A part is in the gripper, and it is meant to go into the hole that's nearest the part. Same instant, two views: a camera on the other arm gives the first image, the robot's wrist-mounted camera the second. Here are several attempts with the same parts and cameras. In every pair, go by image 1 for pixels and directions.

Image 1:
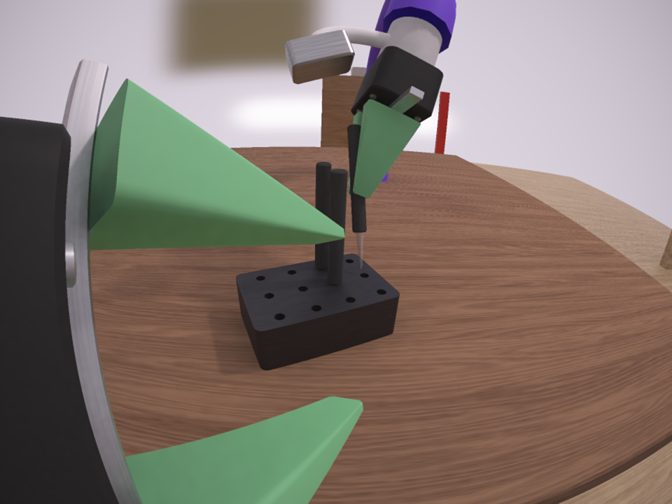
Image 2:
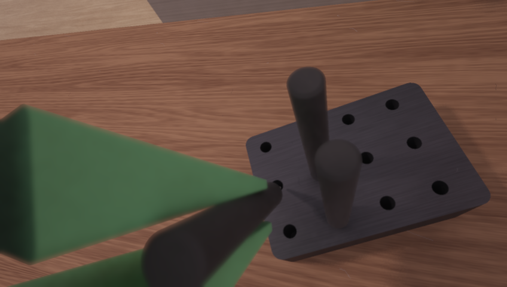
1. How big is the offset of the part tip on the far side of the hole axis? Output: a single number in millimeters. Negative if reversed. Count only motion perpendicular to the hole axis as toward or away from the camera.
1.5
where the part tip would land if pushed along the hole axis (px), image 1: (360, 274)

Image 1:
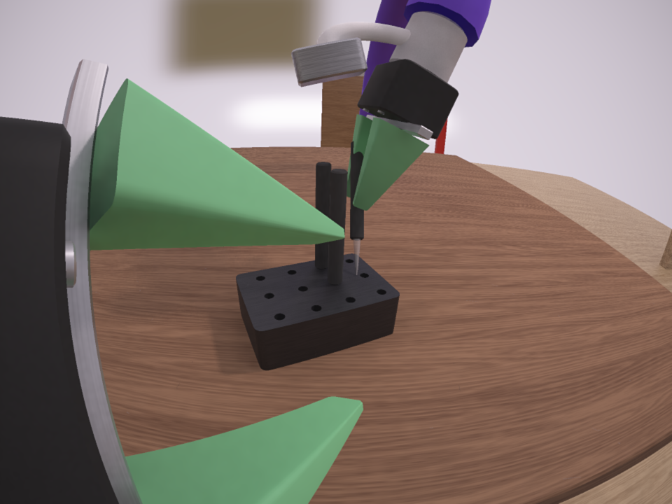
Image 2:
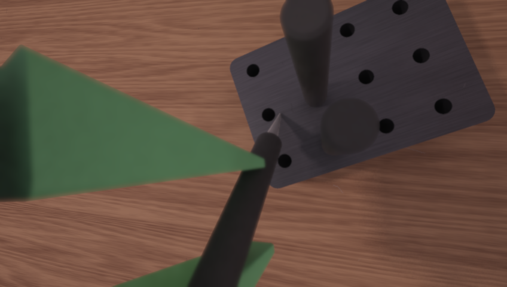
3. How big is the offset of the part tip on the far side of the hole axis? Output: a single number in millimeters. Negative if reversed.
-1.2
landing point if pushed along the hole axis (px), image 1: (356, 275)

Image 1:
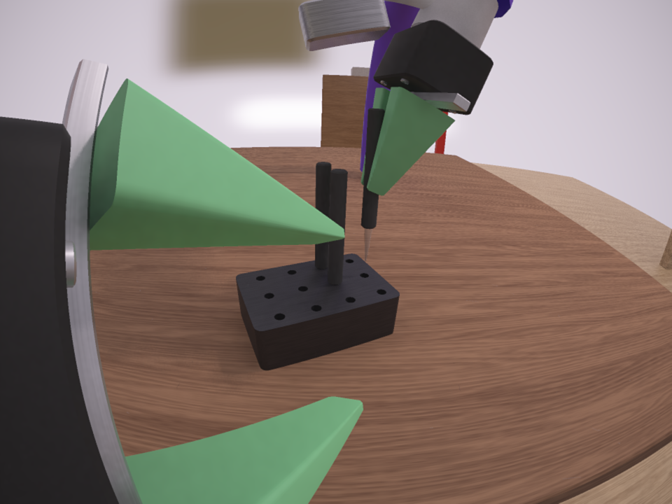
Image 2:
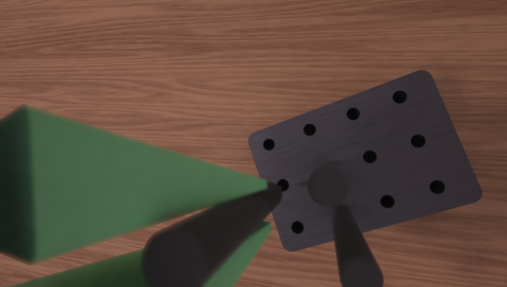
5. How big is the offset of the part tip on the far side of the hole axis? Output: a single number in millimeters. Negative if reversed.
0.0
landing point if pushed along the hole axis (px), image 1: (364, 275)
